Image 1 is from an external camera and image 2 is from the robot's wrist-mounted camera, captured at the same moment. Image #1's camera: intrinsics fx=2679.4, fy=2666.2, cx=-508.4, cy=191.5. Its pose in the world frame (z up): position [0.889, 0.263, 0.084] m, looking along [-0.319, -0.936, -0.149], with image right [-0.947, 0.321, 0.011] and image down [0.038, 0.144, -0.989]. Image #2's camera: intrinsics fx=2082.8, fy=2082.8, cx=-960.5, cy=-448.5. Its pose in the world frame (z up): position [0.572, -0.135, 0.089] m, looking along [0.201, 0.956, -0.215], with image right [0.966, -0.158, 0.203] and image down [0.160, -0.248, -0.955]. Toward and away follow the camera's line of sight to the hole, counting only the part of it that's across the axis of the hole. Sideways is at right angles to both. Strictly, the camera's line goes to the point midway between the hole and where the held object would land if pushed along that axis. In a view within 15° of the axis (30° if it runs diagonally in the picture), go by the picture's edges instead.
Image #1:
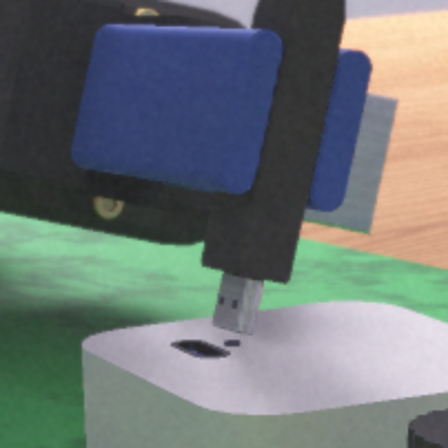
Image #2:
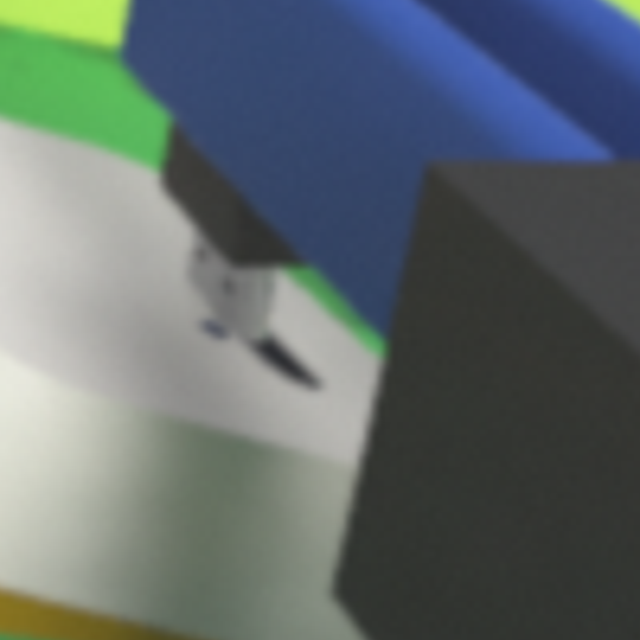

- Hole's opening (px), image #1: [200, 349]
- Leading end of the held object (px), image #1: [231, 330]
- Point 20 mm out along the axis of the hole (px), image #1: [193, 190]
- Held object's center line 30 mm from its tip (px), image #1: [282, 92]
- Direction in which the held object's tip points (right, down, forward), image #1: [-0.20, 0.98, 0.04]
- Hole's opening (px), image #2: [265, 345]
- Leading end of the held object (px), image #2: [224, 307]
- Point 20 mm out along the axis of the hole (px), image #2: [379, 113]
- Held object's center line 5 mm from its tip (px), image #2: [235, 250]
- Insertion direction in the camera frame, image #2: [-0.30, 0.93, 0.21]
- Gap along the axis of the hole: 2 mm
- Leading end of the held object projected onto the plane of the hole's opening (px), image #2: [213, 329]
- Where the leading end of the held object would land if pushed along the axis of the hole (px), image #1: [232, 345]

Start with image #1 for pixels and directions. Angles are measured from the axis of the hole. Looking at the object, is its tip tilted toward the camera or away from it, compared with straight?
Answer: toward

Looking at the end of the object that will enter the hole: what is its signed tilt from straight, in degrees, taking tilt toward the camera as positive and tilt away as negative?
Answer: 11°

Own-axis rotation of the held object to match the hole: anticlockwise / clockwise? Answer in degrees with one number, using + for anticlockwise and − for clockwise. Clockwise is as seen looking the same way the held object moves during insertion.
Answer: 1

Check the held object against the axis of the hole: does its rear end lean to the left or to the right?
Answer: Right

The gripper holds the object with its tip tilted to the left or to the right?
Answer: The tip is tilted to the left.

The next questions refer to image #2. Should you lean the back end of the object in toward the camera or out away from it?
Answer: away

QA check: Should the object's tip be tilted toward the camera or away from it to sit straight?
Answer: The tip should be tilted 15° toward the camera.
